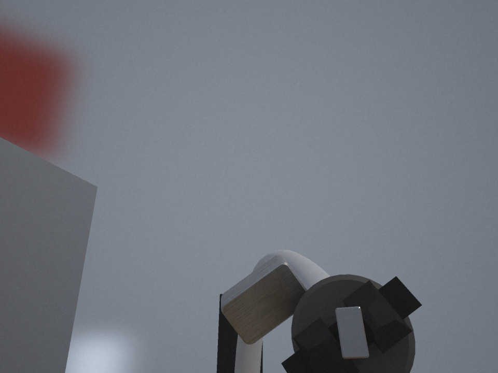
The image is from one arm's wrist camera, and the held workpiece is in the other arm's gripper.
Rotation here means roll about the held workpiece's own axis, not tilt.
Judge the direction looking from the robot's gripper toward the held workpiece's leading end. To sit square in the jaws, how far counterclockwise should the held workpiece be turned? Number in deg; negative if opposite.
-31
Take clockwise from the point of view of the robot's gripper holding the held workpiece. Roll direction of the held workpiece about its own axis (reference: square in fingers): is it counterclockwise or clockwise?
counterclockwise
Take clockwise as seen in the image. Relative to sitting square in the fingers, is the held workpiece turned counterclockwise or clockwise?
clockwise
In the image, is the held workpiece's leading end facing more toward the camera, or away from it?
toward
